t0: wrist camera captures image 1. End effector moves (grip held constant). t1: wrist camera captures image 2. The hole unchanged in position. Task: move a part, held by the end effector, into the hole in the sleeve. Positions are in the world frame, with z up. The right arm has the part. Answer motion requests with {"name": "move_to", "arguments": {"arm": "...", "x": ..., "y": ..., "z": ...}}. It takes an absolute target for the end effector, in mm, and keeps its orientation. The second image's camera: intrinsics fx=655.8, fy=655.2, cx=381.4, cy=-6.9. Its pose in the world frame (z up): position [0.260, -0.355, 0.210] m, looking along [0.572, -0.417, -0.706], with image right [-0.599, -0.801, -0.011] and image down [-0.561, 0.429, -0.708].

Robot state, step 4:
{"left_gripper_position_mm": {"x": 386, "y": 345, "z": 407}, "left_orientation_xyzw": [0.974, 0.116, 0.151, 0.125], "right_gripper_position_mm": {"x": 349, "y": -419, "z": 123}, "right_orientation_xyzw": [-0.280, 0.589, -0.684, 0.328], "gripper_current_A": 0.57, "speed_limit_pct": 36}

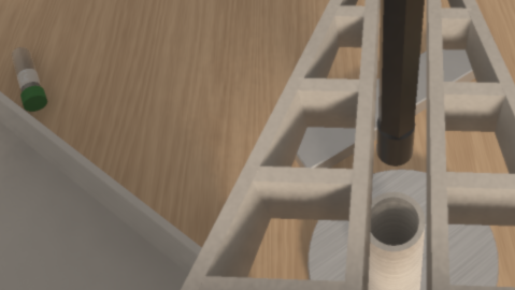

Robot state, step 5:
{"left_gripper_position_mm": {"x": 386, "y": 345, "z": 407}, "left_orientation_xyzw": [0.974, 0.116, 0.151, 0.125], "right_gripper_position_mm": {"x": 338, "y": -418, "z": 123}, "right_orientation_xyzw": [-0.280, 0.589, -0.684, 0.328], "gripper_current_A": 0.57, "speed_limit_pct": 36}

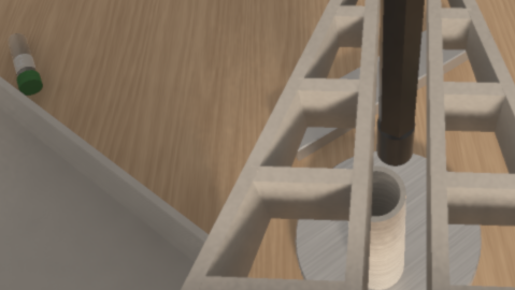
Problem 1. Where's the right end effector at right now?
{"x": 338, "y": -418, "z": 123}
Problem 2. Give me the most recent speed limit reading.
36%
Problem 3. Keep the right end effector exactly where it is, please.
{"name": "move_to", "arguments": {"arm": "right", "x": 338, "y": -418, "z": 123}}
